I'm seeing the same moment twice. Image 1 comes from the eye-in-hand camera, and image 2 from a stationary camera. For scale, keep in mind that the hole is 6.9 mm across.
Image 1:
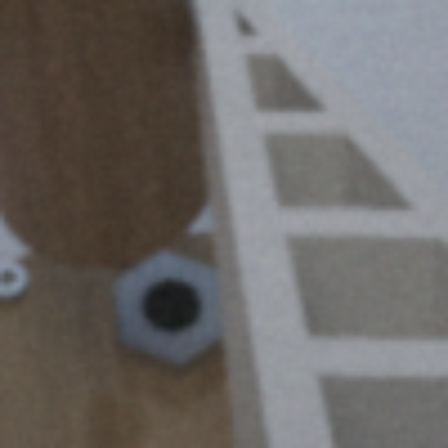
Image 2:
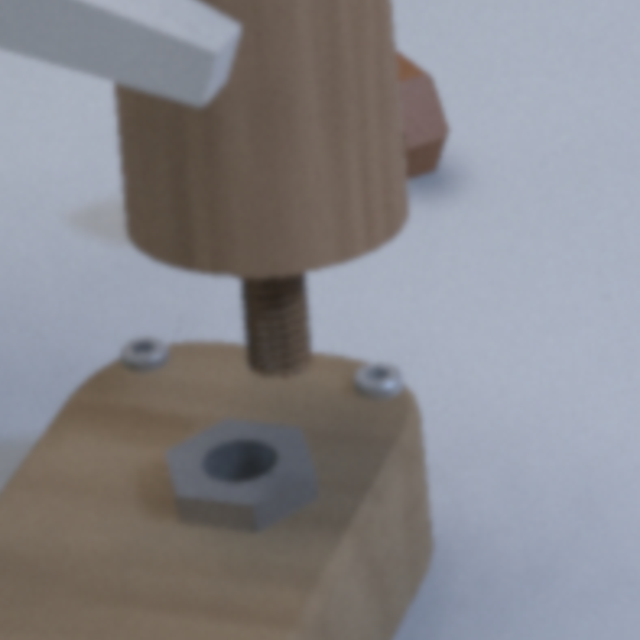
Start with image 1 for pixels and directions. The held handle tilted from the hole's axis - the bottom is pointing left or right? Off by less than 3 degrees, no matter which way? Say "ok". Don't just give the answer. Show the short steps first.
Bottom at (121, 248)
30 mm back along its center line: (82, 66)
If it were straight, that would be at (114, 60)
The difference has a component of 32.0 px left
At about 9.87 px/mm, that's 32.0 / 9.87 = 3.2 mm
Its upper end leans asin(3.2 / 30) = 6° that way, so its bottom points right
=> right

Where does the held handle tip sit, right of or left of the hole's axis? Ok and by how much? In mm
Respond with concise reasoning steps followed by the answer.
Bottom at (121, 248), hole at (171, 305)
Gap along the axis ≈ 7.2 mm
Pushed straight in, it lands at (122, 288)
Its miss has a component of 48.5 px left
Scale that way ≈ 8.8 px/mm
Offset = 48.5 / 8.8 = 5.5 mm
=> 5.5 mm left

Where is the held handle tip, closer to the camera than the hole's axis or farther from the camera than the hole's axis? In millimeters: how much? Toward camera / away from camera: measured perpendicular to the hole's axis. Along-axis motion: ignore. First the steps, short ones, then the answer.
Image 1: bottom at (121, 248), hole at (171, 305)
Image 2: bottom at (280, 364), hole at (239, 460)
Let g be the gap along the axis, d the offset away from image 1's camera, and s the offset to the right in image 1
s ≈ -5.5 mm
In image 1 it looks 5.8 mm out along the axis: 0.56 g + 0.83 d + 0.02 s = 5.8
In image 2 it looks 8.0 mm out along the axis: 0.83 g - 0.28 d - 0.48 s = 8.0
Solving: g = 7.2 mm, d = 2.3 mm
=> 2.3 mm farther

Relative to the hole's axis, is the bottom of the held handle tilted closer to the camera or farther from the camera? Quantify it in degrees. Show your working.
If it were straight, the held handle would be seen about 36° from end-on
It's seen about 36° from end-on
Its upper end leans 36 - 36 = 0°
=> 0 degrees
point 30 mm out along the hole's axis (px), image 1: (170, 125)
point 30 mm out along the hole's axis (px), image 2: (199, 165)
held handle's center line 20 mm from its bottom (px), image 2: (262, 155)
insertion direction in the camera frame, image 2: [0.04, 0.79, 0.61]
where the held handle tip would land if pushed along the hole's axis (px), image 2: (288, 432)

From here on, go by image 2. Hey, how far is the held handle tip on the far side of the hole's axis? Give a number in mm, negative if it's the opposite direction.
3.7

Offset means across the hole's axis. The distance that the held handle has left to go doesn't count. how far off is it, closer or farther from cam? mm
farther, 3.7 mm

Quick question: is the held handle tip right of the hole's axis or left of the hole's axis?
right

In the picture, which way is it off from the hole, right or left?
right

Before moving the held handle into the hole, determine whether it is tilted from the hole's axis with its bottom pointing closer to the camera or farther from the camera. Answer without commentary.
closer

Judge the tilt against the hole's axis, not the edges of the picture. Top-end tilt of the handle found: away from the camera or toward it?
The top end is tilted 6° away from the camera.
